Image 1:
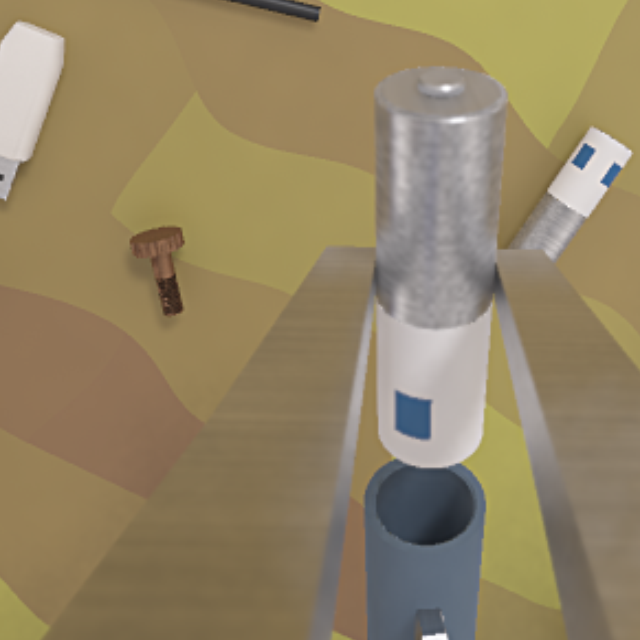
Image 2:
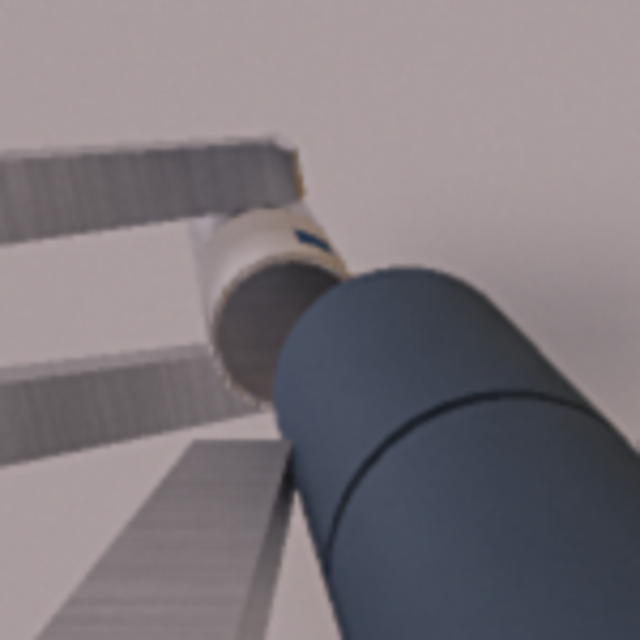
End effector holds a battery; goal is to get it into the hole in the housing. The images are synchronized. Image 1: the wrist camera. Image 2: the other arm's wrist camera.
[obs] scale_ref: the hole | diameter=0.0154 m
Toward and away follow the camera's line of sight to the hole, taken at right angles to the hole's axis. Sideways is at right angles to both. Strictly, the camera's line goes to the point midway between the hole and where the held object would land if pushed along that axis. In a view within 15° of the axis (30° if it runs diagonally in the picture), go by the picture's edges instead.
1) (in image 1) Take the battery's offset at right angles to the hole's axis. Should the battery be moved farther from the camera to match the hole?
Yes
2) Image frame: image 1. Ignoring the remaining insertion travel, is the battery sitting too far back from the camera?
No.
